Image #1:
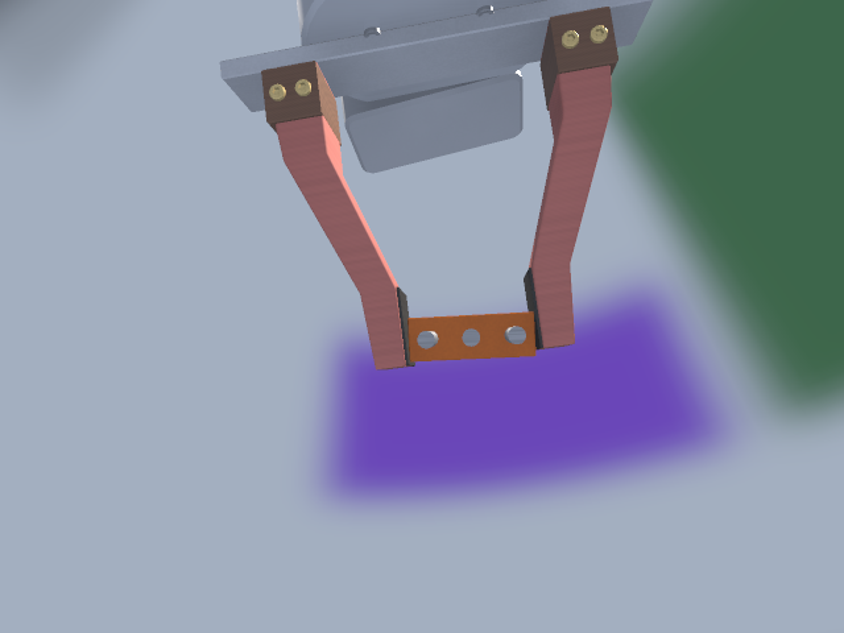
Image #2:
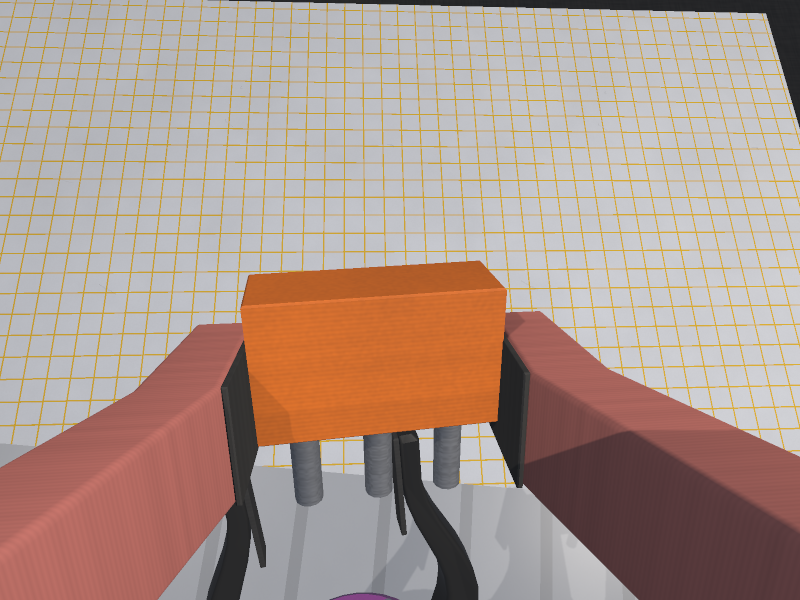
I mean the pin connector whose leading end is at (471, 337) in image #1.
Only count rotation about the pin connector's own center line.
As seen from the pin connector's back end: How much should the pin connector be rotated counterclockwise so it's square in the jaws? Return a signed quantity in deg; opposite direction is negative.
-5
